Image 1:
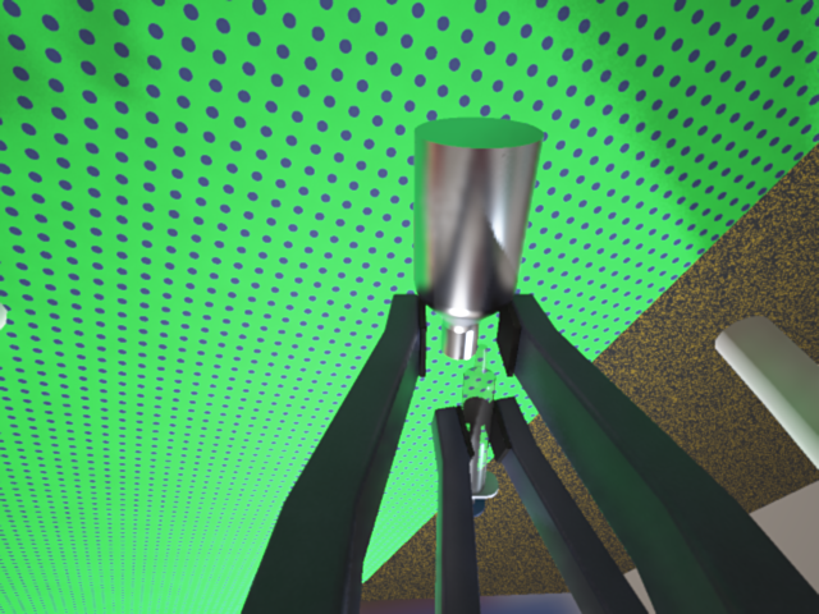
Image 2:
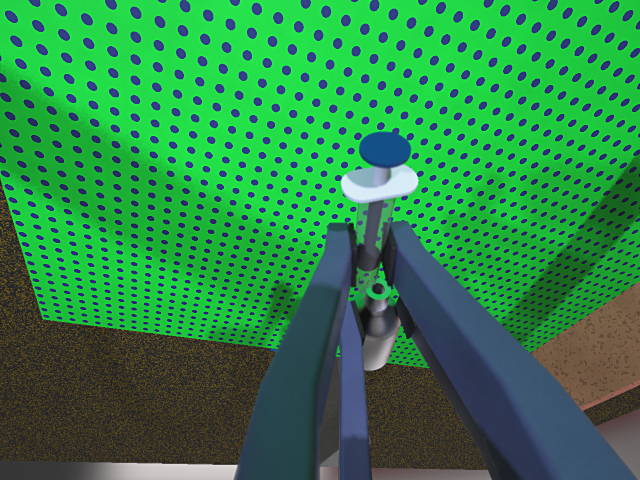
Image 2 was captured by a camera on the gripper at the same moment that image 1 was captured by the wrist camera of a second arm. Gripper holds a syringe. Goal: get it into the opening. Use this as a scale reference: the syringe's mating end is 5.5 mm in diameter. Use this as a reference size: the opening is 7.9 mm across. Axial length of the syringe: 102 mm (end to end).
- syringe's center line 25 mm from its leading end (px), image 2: (365, 268)
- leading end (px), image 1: (482, 346)
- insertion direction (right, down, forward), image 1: [0.00, -0.81, -0.59]
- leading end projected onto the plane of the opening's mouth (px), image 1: (482, 346)
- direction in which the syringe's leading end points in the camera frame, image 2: [0.03, 0.58, 0.81]
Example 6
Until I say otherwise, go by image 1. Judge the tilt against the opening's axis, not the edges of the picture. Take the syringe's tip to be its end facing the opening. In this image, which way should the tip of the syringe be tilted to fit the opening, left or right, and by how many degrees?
Right, 2 degrees
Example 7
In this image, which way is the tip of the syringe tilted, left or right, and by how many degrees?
Left, 2 degrees
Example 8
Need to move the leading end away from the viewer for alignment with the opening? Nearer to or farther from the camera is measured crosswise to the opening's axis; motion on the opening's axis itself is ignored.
no
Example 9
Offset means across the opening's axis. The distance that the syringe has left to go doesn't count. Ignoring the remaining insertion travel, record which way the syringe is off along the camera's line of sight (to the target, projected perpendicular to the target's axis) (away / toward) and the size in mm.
Away, 3 mm
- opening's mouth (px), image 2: (378, 288)
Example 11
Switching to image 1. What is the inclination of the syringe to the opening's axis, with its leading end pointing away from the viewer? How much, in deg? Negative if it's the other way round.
5
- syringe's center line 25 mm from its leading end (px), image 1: (478, 393)
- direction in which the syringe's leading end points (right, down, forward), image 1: [-0.02, -0.86, -0.51]
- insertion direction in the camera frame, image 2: [0.03, 0.65, 0.76]
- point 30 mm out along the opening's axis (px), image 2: (384, 257)
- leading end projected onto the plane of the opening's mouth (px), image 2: (361, 290)
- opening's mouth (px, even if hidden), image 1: (458, 347)
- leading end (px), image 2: (361, 290)
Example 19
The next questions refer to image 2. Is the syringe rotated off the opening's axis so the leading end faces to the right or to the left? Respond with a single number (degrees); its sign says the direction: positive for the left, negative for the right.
1
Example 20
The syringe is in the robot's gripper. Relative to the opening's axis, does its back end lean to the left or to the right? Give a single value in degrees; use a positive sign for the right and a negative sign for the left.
1
